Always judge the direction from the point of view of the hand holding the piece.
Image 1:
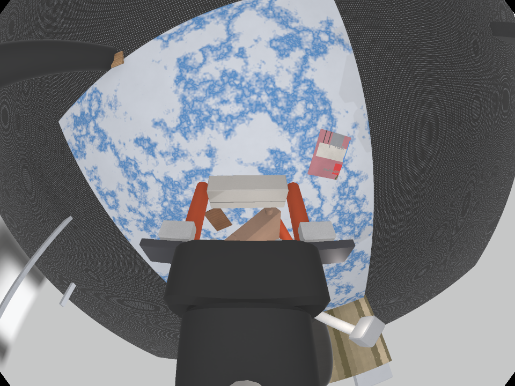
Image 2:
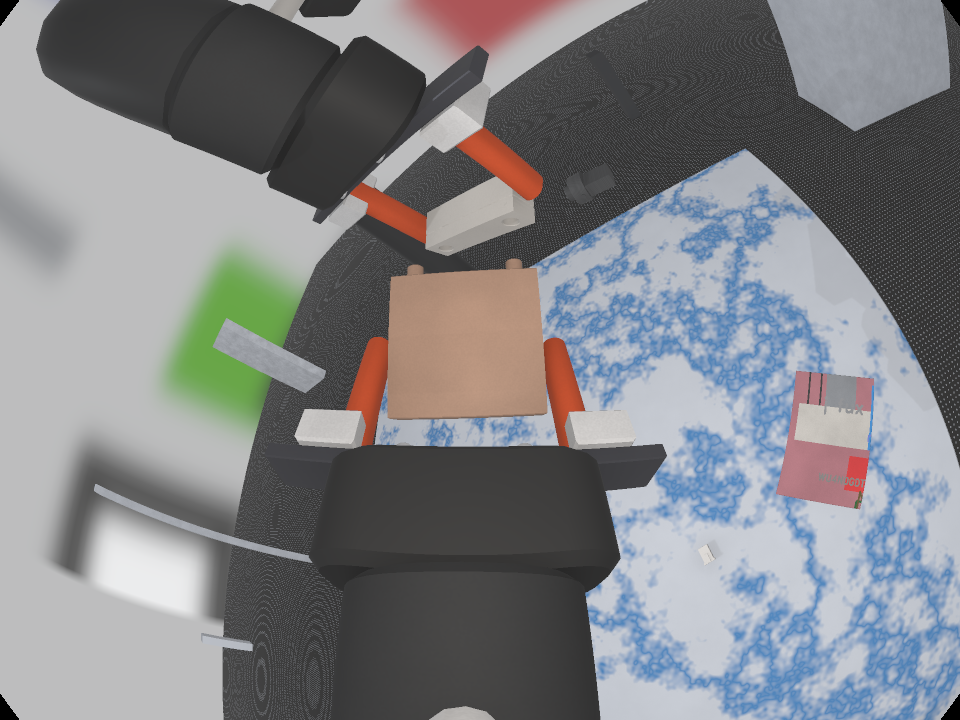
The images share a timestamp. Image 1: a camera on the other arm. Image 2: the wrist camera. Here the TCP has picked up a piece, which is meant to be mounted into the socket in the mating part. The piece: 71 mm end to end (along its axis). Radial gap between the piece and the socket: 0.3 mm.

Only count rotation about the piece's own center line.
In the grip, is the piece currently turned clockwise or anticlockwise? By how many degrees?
Anticlockwise, 5°

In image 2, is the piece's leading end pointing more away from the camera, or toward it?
Away

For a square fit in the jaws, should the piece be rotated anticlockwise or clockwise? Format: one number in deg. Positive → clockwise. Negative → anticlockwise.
+5
